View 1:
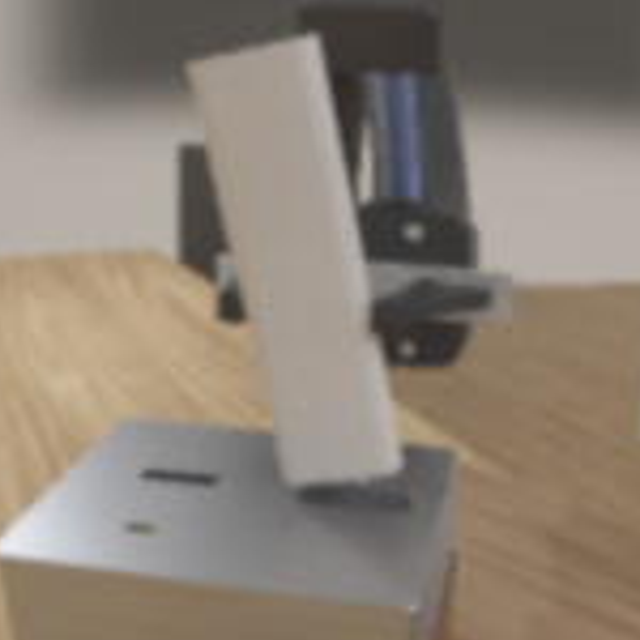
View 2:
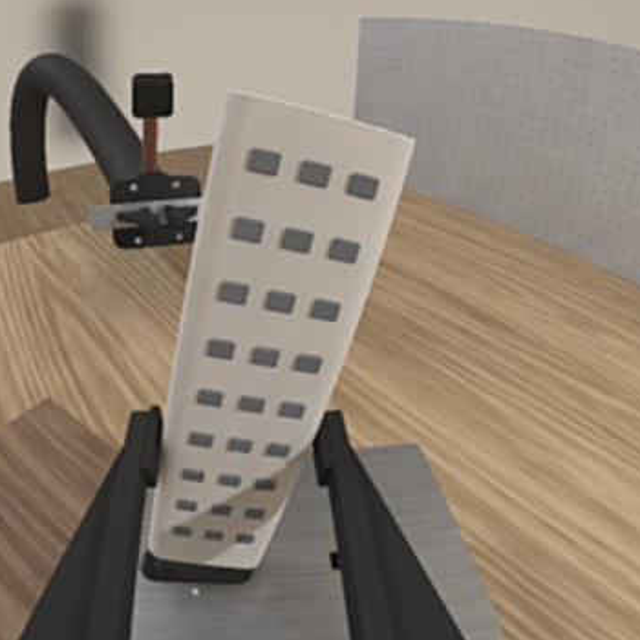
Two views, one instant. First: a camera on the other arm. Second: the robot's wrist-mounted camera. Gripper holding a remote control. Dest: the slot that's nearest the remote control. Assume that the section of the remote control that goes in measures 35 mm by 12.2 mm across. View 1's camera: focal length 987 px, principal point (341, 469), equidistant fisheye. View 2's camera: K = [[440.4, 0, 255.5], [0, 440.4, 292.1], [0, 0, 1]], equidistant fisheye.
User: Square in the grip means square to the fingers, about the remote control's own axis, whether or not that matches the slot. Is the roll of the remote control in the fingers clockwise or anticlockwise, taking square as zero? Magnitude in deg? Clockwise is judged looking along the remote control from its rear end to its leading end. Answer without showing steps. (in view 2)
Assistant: 1° anticlockwise
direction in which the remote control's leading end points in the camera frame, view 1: [0.20, 0.90, 0.40]
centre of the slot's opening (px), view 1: (354, 496)
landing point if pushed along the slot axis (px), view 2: (206, 562)
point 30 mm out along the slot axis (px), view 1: (355, 403)
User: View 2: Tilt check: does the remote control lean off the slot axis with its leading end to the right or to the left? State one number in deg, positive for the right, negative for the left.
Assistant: -12
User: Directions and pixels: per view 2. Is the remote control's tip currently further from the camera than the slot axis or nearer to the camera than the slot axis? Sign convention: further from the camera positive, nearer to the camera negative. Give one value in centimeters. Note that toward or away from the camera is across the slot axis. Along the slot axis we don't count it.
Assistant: 0.06
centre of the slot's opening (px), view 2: (196, 565)
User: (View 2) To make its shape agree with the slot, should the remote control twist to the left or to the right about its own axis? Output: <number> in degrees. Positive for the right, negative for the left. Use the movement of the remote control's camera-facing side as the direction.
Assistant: -1
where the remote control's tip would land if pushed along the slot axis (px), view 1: (343, 496)
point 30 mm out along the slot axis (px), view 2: (189, 510)
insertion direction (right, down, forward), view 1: [-0.01, 0.90, 0.44]
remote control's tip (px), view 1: (343, 470)
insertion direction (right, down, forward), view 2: [-0.02, 0.92, 0.40]
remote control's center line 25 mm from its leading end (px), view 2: (218, 501)
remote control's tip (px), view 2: (205, 548)
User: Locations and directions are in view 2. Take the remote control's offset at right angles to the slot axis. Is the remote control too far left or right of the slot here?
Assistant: right
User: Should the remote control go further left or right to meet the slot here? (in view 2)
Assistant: left
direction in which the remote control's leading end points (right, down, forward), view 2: [-0.22, 0.90, 0.38]
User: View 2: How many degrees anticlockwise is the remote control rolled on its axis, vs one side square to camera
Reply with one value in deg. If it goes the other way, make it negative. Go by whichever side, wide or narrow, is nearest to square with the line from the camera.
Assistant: 11
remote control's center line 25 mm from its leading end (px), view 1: (326, 392)
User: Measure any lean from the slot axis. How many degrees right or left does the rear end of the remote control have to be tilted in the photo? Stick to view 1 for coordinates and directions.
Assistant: 12° right.
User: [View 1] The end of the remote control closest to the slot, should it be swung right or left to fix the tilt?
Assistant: It should be swung left.
